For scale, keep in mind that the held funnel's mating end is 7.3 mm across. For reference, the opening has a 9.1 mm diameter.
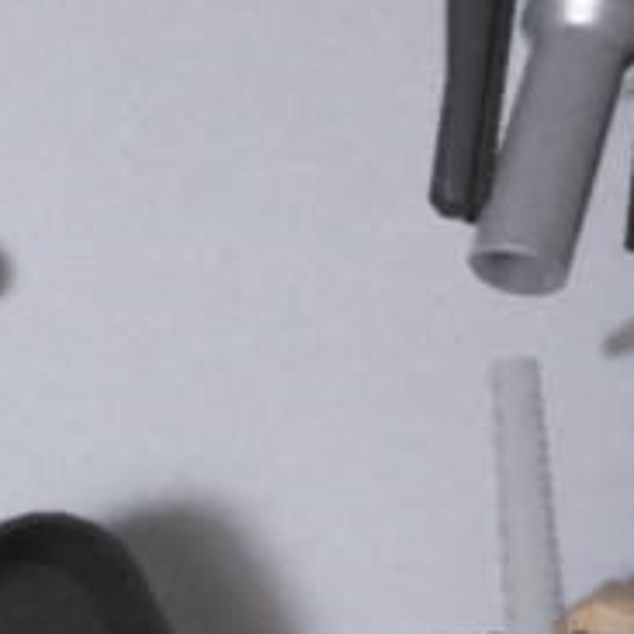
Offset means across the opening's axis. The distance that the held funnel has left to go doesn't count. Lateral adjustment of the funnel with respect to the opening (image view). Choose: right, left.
Left
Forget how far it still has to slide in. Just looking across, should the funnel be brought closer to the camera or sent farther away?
closer
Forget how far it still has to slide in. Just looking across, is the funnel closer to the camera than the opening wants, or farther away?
farther away
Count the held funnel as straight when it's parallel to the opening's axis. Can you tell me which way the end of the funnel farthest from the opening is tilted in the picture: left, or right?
Right
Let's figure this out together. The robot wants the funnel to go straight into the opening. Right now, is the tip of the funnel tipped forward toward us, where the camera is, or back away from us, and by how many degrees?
Forward toward us, 3.6 degrees.
